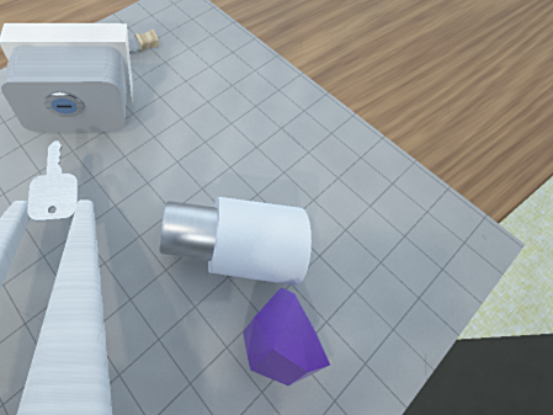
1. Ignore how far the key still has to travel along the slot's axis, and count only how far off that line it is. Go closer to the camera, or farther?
Closer.

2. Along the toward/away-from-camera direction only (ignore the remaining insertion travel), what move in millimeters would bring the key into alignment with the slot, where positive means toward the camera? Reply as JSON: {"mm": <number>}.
{"mm": 1.9}

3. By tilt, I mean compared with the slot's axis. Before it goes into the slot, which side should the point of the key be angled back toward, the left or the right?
It should be angled back toward the right.

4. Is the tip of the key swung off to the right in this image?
No.
